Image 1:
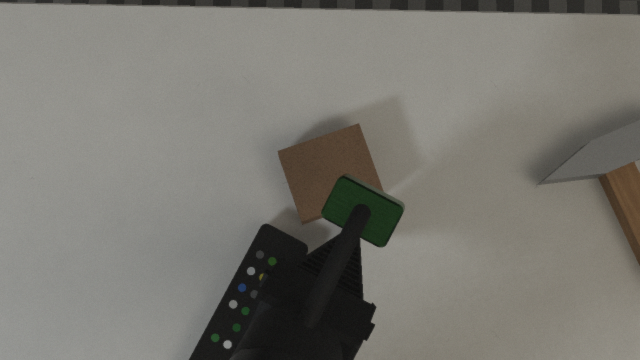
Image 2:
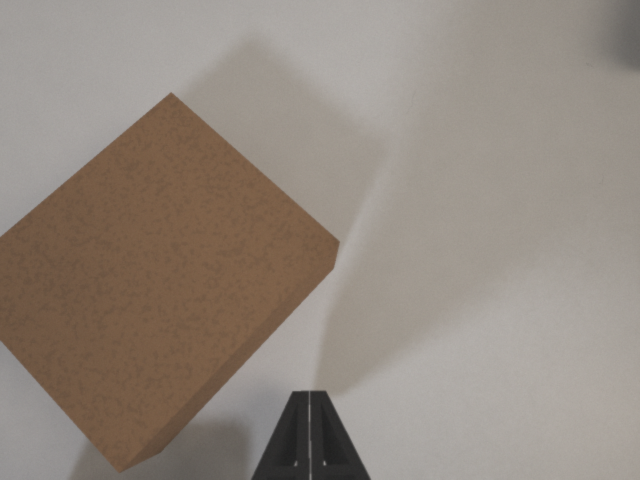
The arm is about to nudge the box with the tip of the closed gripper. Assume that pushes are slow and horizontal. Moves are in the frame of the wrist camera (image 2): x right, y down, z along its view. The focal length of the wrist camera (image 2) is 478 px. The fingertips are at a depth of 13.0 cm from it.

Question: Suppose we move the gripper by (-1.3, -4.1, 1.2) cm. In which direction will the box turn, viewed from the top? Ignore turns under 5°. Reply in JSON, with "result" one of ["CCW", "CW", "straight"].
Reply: {"result": "CCW"}
